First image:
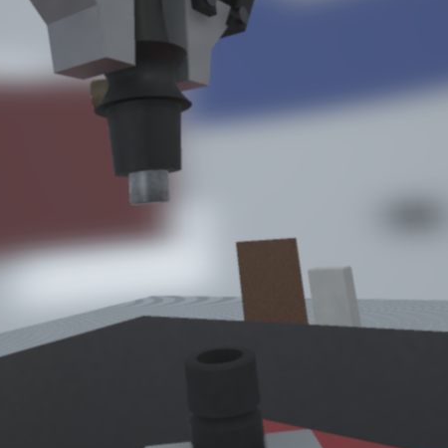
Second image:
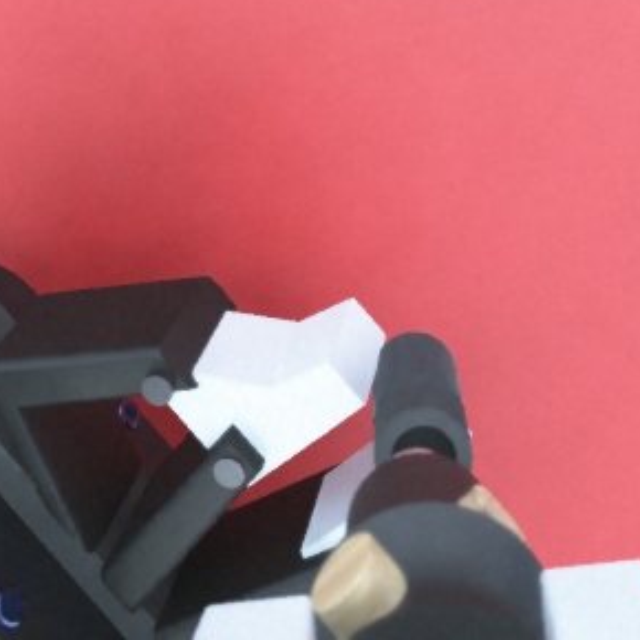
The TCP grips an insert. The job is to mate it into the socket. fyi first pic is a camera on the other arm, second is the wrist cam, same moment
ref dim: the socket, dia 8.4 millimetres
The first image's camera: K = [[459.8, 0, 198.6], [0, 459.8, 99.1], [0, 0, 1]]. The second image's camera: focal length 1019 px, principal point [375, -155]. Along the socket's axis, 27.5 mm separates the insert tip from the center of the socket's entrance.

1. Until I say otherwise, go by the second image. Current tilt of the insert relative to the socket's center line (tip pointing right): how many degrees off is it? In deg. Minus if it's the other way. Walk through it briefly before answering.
Tip at [416, 488]
10 mm back along its center line: [423, 554]
If it were straight, that would be at [423, 554]
The difference has a component of 0.0 px right
At about 11.21 px/mm, that's 0.0 / 11.21 = 0.0 mm
Its back end leans asin(0.0 / 10) = 0° that way
Answer: 0
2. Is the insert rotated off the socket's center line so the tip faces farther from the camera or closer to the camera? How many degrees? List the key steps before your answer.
If it were straight, the insert would be seen about 30° from end-on
It's seen about 30° from end-on
Its back end leans 30 - 30 = 0°
Answer: 0°
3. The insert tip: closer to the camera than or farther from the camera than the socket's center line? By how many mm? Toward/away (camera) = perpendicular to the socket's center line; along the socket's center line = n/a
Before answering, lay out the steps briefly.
The second image: tip at [416, 488], socket at [423, 459]
The first image: tip at [150, 203], socket at [219, 355]
Let g be the gap along the axis, d the offset away from the second image's camera, and s the offset to the right in the second image
s ≈ -1.1 mm
In the second image it looks 2.3 mm out along the axis: 0.49 g + 0.87 d + 0.01 s = 2.3
In the first image it looks 28.3 mm out along the axis: 0.97 g - 0.15 d + 0.21 s = 28.3
Solving: g = 27.4 mm, d = -12.8 mm
Answer: closer, 12.8 mm
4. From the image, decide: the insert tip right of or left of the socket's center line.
left
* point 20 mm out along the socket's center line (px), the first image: [207, 237]
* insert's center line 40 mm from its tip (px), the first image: [137, 21]
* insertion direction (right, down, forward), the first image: [0.10, 0.97, -0.24]
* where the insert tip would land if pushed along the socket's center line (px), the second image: [404, 358]
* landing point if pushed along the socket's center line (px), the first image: [161, 351]
